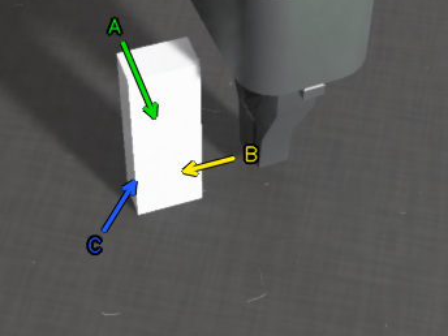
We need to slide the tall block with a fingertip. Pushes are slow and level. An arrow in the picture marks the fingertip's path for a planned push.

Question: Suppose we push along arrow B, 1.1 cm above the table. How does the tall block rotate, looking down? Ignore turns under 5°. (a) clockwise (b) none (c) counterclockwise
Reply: b
